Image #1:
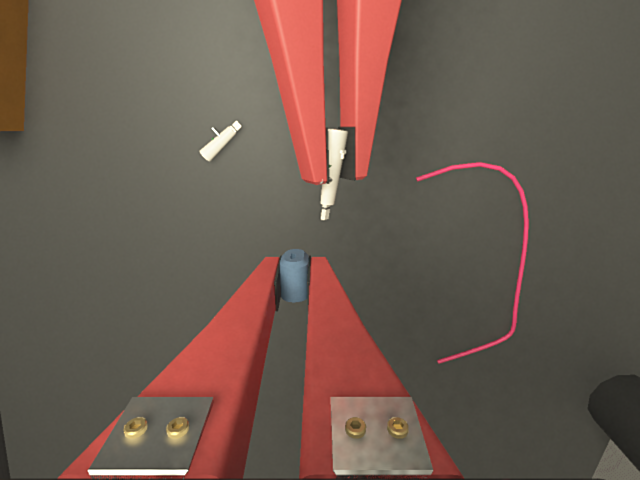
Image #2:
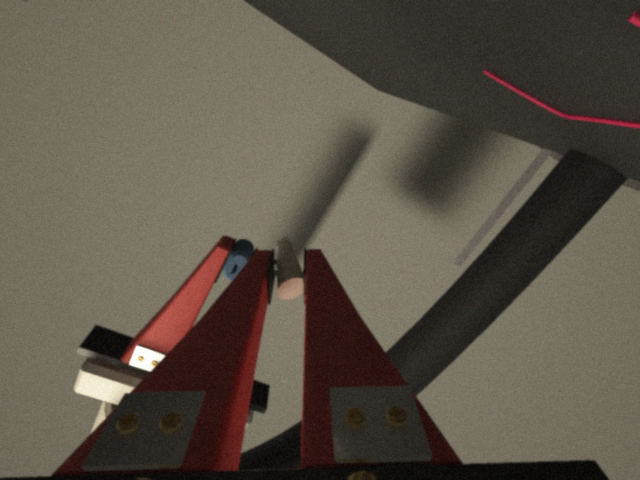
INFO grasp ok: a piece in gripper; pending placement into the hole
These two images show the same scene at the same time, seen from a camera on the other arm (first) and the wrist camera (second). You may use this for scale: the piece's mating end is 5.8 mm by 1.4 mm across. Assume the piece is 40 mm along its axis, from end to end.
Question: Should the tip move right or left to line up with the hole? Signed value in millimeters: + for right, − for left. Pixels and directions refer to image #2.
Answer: -19.4
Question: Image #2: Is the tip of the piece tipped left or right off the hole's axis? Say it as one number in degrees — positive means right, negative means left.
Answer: -7
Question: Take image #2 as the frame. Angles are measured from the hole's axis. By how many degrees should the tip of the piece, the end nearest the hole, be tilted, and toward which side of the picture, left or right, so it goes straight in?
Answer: 7° to the right
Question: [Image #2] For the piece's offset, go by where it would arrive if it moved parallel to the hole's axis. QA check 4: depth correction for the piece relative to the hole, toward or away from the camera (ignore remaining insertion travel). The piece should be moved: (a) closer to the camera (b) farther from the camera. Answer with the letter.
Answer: b
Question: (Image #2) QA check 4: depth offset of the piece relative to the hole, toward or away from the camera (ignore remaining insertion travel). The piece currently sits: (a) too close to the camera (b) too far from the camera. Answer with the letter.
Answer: a
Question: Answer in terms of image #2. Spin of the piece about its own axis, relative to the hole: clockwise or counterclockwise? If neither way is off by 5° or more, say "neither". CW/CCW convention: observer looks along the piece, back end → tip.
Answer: Clockwise
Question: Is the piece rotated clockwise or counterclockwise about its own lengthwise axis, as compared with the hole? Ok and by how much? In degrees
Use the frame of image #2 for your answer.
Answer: 31° clockwise
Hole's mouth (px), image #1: (293, 256)
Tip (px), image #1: (325, 219)
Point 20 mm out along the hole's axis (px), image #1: (292, 206)
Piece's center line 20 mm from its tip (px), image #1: (331, 176)
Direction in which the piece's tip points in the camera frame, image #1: [-0.13, 0.94, 0.31]
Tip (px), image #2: (283, 238)
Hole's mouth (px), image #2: (234, 269)
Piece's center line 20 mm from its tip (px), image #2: (287, 261)
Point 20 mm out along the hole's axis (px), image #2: (227, 291)
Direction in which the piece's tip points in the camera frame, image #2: [-0.17, -0.47, 0.87]
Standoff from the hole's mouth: 7.5 mm
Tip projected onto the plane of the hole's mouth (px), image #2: (283, 232)
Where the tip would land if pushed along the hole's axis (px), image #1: (325, 234)
